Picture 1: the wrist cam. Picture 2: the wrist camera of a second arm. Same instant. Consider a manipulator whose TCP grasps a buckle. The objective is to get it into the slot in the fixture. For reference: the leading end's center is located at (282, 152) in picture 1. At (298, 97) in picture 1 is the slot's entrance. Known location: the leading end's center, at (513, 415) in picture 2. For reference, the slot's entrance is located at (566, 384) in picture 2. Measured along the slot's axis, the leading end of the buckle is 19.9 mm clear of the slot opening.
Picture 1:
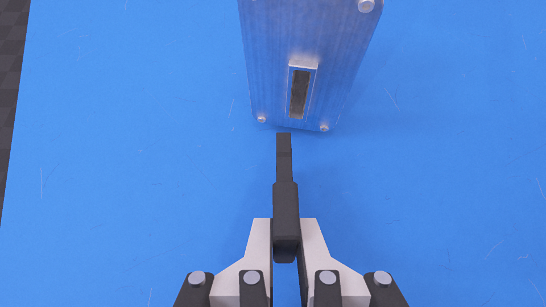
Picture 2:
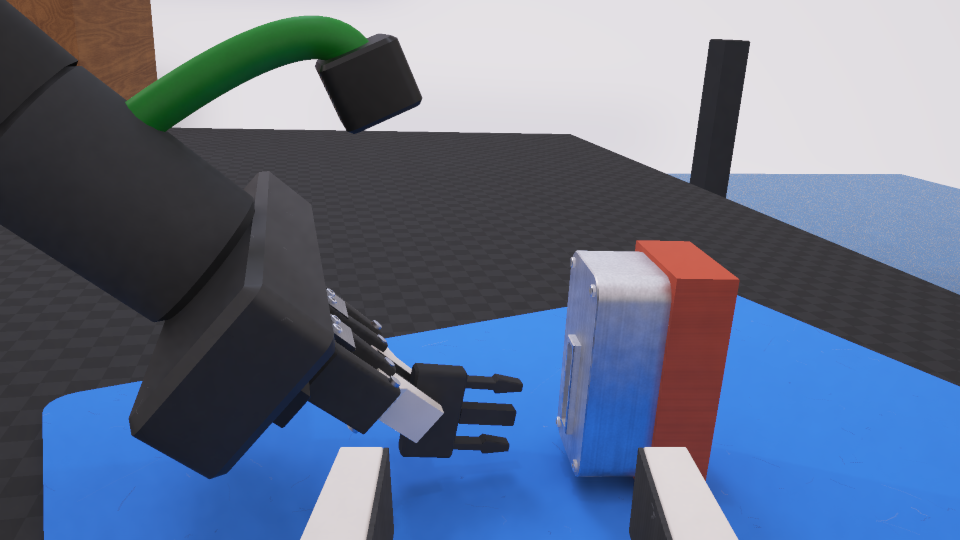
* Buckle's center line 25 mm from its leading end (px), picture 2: (454, 412)
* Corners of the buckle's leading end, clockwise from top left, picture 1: (276, 132), (290, 132), (287, 168), (275, 168)
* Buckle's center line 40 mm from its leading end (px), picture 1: (284, 241)
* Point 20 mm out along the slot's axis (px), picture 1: (292, 137)
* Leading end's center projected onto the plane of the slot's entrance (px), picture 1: (288, 115)
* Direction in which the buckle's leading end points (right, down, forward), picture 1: [0.00, -0.84, 0.55]
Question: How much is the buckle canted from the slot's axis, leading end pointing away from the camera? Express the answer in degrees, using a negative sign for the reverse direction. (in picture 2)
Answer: +12
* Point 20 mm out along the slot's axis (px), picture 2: (516, 384)
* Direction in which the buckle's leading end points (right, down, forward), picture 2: [0.95, 0.11, 0.30]
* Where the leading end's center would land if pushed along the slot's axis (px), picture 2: (561, 414)
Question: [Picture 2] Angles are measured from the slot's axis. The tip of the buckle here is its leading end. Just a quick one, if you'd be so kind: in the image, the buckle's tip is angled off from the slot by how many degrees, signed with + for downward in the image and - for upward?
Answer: +3°
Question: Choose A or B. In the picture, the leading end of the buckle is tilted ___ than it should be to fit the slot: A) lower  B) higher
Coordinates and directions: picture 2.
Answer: A
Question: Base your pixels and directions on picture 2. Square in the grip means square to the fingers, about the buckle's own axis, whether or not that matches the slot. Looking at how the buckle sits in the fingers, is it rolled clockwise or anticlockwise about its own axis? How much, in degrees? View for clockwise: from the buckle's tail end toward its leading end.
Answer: Anticlockwise, 1°
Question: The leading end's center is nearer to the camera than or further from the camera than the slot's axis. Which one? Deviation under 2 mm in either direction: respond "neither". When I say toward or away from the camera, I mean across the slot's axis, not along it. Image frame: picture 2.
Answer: Further
